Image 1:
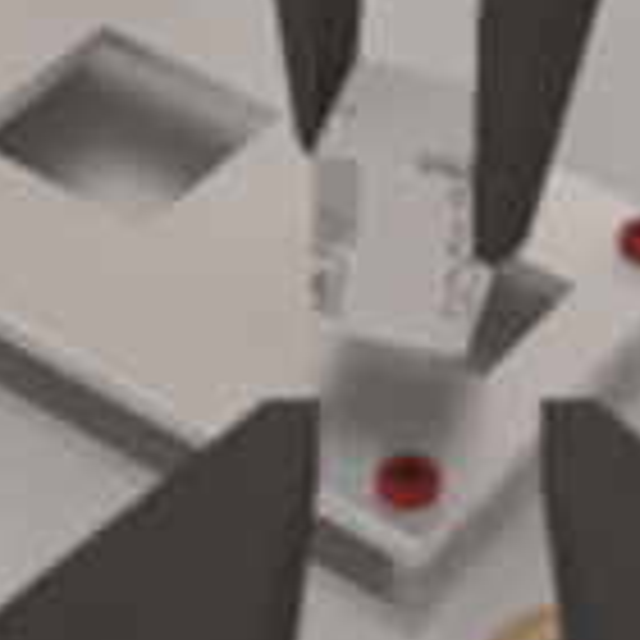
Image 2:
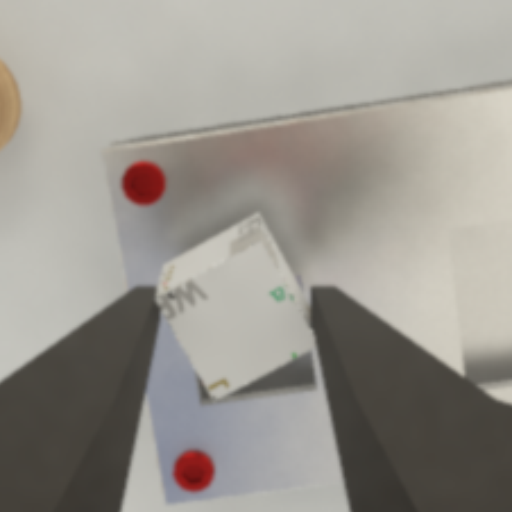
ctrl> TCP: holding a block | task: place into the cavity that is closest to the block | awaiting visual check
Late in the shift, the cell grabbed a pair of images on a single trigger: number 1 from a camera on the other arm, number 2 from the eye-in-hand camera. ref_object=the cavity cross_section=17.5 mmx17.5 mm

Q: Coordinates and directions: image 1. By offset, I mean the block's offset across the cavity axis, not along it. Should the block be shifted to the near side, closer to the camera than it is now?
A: No

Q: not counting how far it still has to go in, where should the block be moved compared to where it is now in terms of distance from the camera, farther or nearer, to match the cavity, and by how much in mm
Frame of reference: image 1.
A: farther, 8.8 mm

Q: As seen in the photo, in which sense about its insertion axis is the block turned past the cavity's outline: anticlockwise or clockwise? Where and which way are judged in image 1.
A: anticlockwise

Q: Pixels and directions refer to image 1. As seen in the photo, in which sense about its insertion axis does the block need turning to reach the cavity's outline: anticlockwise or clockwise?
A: clockwise

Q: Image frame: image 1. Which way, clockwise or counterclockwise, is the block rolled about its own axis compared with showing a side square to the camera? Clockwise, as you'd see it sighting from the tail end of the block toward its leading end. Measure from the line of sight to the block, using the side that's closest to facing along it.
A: clockwise

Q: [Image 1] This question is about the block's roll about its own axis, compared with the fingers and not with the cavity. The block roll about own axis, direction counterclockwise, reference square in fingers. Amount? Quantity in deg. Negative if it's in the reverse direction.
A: 29

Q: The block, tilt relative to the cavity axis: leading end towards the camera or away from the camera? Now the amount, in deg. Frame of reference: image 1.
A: towards, 1°

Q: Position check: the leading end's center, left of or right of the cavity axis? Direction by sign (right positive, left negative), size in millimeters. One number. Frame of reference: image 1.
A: -5.0
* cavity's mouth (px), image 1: (456, 294)
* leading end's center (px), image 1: (405, 292)
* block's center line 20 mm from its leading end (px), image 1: (414, 125)
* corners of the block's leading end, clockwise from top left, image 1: (350, 230), (497, 259), (462, 357), (309, 326)
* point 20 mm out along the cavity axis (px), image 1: (474, 137)
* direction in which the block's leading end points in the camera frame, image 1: [-0.05, 0.72, 0.70]
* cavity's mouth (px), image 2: (249, 341)
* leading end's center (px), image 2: (237, 285)
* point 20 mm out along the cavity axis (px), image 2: (245, 382)
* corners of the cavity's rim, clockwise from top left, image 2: (181, 291), (300, 274), (317, 390), (200, 406)
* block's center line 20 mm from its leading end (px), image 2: (237, 320)
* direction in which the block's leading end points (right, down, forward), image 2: [0.00, -0.24, 0.97]
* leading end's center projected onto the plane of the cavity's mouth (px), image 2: (239, 274)
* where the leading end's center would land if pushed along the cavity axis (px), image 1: (399, 348)
